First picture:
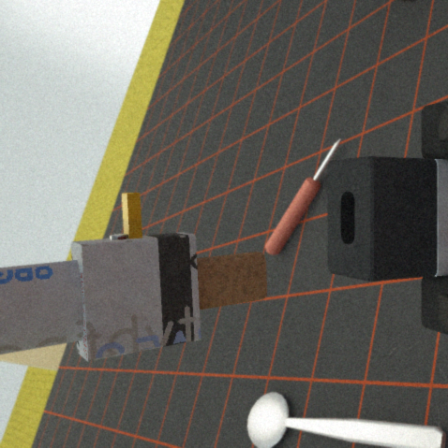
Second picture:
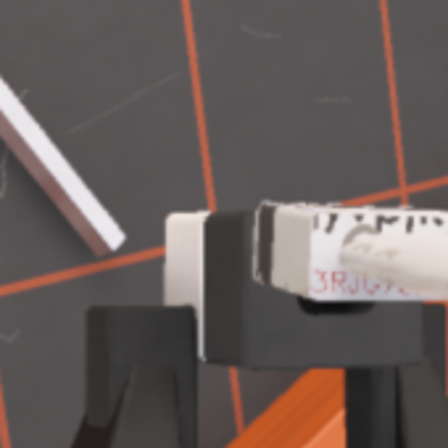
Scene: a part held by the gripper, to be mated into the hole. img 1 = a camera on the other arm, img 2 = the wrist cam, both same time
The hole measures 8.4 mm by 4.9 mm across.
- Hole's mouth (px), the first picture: (347, 217)
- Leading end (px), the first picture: (261, 275)
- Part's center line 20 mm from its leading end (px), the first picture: (121, 294)
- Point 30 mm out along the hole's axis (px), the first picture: (142, 221)
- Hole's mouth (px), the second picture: (337, 290)
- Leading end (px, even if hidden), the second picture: (299, 234)
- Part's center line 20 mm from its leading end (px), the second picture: (379, 253)
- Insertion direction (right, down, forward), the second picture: [-0.55, -0.01, 0.84]
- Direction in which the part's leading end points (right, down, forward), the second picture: [-0.50, -0.09, 0.86]
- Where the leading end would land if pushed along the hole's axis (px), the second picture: (251, 234)
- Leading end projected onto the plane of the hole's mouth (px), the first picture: (332, 270)

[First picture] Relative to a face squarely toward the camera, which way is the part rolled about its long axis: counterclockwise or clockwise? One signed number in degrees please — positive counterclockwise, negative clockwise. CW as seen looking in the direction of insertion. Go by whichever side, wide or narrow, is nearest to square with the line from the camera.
-9

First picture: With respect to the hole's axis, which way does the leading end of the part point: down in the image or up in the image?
Up

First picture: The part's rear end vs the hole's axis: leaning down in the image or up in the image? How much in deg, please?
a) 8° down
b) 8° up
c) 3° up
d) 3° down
d

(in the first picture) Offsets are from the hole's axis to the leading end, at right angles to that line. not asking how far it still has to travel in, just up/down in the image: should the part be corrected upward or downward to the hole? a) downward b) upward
b

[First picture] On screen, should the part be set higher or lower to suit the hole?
higher

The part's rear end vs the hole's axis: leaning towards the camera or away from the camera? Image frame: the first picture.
Towards

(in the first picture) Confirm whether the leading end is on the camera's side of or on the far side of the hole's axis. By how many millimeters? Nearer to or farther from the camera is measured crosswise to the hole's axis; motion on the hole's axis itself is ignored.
6.1 mm to the far side

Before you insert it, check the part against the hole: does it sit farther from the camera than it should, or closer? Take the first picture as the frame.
Farther

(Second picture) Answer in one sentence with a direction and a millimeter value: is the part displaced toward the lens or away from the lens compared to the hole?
It is displaced 8.9 mm toward the lens.

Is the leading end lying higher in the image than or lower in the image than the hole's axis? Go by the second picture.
Higher
